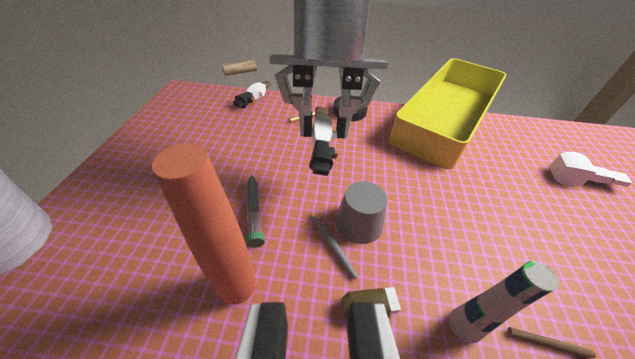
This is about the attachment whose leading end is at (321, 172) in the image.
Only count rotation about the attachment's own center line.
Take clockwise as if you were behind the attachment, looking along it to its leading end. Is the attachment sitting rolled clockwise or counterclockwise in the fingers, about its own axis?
Counterclockwise

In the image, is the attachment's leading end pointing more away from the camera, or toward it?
Toward
